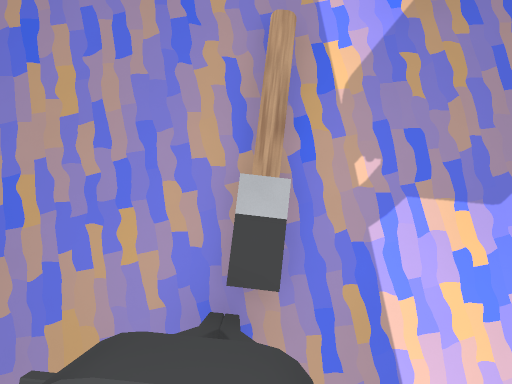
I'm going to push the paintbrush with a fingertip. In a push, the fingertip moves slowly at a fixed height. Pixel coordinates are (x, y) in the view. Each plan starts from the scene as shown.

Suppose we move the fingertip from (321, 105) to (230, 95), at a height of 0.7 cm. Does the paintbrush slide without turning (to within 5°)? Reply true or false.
false

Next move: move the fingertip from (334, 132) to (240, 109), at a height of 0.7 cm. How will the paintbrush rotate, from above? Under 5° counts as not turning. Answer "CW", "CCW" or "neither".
CCW

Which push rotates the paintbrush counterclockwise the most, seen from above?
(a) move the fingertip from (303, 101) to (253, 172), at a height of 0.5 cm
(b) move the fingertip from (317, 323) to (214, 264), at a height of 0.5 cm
(a)

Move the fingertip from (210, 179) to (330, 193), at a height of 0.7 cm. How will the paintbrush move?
It slides, and turns counterclockwise by about 35° (seen from above).

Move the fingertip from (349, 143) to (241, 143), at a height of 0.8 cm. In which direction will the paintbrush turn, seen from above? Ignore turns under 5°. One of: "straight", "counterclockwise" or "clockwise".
counterclockwise
